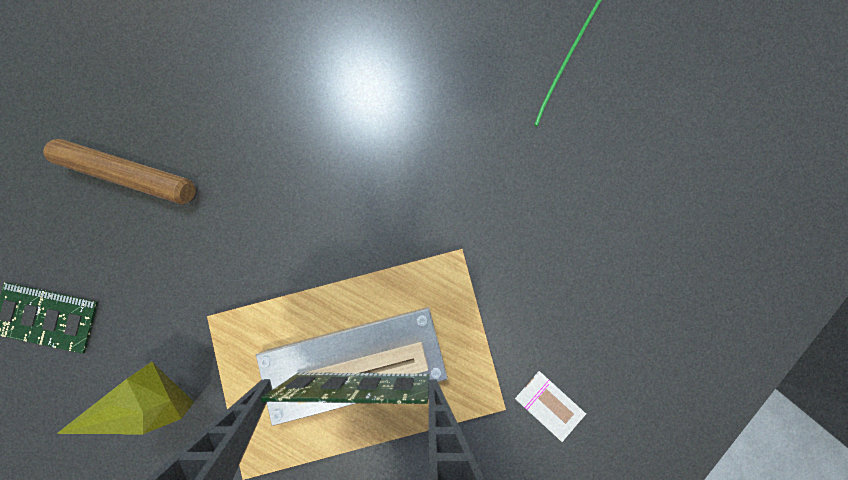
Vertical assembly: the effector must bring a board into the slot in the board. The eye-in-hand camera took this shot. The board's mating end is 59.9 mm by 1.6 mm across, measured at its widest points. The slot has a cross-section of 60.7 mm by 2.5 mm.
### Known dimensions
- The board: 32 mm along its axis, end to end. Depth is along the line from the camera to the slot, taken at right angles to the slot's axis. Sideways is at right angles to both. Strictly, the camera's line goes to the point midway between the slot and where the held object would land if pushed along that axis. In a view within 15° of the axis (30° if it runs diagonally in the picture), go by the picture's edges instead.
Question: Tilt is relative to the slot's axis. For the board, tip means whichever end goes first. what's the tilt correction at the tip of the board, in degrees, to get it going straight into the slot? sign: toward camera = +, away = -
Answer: +2°

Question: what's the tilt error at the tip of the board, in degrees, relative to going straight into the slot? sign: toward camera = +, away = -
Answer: -2°

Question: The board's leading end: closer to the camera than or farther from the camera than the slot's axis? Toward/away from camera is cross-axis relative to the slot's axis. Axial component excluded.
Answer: Closer

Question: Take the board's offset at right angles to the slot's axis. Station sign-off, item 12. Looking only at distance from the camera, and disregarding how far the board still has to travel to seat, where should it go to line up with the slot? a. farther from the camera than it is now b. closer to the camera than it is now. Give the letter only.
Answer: a

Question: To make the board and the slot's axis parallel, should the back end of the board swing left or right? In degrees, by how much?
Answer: 3 degrees right

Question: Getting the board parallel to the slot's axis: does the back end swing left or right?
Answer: Right

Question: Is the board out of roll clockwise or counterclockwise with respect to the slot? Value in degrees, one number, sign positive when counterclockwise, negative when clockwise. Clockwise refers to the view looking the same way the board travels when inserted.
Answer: -15

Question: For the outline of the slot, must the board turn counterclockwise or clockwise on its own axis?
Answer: Counterclockwise
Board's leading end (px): [363, 374]
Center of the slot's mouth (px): [360, 374]
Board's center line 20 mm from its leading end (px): [352, 389]
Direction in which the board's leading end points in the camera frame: [0.04, 0.12, 0.99]
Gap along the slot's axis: 29.0 mm
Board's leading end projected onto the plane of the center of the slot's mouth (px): [373, 356]
